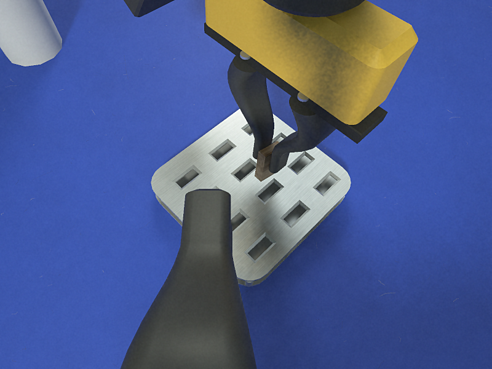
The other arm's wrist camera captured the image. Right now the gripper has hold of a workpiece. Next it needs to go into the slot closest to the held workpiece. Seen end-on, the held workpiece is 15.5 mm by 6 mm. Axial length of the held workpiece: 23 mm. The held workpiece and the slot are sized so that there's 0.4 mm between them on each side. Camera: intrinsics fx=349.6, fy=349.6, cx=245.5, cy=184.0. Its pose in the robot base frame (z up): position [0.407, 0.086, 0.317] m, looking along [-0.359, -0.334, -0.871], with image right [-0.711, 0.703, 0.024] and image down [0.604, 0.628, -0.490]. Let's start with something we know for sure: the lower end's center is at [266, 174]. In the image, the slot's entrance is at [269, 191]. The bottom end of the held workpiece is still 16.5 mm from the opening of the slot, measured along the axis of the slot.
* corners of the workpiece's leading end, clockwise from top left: [255, 177], [271, 167], [276, 171], [260, 181]
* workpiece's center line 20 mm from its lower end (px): [270, 151]
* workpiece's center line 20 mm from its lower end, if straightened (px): [269, 156]
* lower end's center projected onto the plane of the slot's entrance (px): [264, 186]
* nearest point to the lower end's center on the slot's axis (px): [271, 178]
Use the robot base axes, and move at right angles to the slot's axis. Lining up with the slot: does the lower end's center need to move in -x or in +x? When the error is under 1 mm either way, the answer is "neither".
neither
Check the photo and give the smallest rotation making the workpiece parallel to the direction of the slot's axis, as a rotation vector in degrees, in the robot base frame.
[-6, 11, 0]
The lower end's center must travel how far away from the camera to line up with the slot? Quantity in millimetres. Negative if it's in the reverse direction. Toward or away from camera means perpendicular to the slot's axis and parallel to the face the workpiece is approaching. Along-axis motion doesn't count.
-2.6
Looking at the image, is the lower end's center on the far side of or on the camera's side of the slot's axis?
far side
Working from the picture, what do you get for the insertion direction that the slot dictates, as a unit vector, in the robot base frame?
[0.00, 0.00, -1.00]
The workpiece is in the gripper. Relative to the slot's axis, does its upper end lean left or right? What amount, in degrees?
right, 2 deg
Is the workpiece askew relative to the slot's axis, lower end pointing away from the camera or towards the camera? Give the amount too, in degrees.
towards, 12 deg
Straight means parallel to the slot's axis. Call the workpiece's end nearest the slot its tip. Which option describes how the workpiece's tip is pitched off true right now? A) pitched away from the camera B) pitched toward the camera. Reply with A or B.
B
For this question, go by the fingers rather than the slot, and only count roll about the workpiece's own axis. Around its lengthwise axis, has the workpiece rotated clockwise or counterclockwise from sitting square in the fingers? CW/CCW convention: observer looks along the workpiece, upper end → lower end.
clockwise
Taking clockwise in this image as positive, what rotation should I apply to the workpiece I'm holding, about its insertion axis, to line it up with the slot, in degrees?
-5°
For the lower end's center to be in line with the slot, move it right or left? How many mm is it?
right, 3.7 mm
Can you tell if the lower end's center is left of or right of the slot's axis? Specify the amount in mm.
left, 3.7 mm
